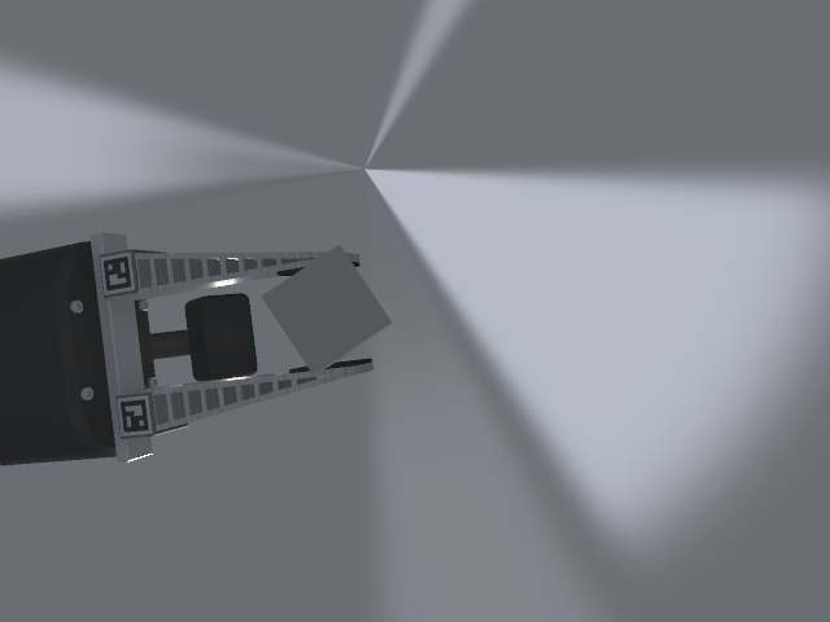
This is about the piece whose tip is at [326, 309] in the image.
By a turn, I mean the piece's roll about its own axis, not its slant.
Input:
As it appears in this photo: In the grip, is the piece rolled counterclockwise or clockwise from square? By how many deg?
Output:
Counterclockwise, 26°
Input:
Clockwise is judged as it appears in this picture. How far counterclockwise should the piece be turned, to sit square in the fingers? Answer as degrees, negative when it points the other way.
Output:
-26
